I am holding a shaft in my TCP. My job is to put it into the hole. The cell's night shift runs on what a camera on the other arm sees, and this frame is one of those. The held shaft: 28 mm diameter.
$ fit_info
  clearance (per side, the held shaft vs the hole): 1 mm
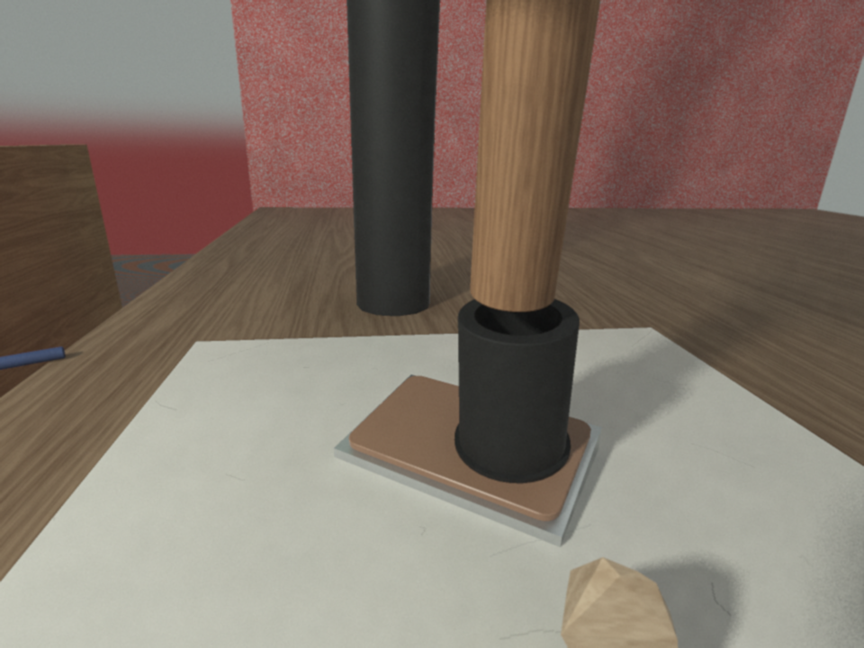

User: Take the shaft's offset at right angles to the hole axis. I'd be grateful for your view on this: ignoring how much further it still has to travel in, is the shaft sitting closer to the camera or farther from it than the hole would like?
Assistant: closer
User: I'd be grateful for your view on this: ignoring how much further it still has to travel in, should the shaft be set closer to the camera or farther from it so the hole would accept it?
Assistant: farther
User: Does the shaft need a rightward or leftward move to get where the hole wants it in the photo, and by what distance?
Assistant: Rightward, 2 mm
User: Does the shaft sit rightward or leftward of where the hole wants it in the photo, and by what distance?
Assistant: Leftward, 2 mm
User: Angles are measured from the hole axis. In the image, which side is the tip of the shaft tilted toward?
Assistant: Left
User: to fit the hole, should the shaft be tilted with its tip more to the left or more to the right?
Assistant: right
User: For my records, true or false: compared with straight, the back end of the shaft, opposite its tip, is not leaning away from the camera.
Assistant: True
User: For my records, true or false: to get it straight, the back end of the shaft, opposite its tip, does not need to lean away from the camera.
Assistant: False
